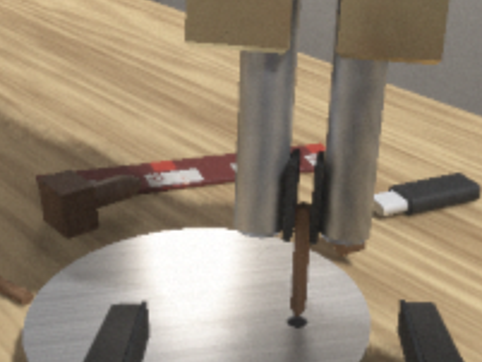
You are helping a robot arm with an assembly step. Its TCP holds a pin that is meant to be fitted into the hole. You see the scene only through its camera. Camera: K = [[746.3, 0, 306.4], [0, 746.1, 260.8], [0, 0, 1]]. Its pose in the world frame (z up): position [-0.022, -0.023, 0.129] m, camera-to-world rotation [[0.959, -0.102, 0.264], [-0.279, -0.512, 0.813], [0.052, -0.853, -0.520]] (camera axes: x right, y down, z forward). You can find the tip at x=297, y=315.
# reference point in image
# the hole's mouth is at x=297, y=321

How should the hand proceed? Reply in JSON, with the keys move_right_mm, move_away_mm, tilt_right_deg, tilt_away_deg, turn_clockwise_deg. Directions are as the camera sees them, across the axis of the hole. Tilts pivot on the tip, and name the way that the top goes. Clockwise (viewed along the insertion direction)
{"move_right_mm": 0.0, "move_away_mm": 0.0, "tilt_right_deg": 0, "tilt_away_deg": 0, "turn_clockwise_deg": 0}

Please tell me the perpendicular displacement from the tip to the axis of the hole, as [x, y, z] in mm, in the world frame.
[0.0, 0.0, 0.0]

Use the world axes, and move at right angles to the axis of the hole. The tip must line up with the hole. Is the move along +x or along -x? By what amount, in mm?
0.0 mm

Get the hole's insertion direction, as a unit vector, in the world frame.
[0.00, 0.00, -1.00]

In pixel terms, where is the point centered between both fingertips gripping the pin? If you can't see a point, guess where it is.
x=302, y=231

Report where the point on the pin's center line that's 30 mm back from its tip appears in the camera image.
x=303, y=215

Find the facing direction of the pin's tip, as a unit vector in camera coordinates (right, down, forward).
[-0.06, 0.86, 0.52]

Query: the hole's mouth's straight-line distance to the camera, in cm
20.2 cm

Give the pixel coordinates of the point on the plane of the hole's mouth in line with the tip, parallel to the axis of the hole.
x=297, y=321

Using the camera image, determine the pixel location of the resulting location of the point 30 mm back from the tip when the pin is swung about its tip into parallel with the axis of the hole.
x=303, y=216
